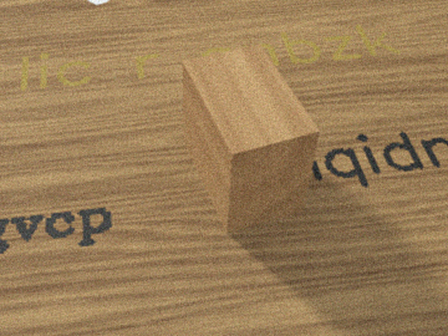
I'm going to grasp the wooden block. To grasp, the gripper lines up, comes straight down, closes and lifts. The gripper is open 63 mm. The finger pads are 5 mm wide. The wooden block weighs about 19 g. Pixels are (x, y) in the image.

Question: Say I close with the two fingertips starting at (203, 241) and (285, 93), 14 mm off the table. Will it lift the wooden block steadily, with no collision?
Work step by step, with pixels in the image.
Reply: Way in: clear.
The fingers overlap it by 20 mm from their tips.
Width at the pads: 37 mm
Once gripped, the pads press on it about 10° from head-on.
Weight: about 19 g
Center of mass: (243, 137), 5 mm horizontally from the middle of where it's gripped
The pads can hold that.
Answer: Yes
